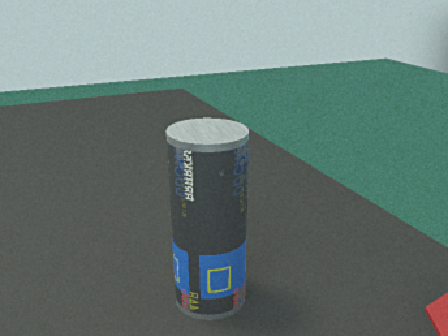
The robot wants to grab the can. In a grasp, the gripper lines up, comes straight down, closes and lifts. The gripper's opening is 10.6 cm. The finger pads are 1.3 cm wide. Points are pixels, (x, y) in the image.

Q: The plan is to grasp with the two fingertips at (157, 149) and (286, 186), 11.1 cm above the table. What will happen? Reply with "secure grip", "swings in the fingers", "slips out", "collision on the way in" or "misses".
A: secure grip
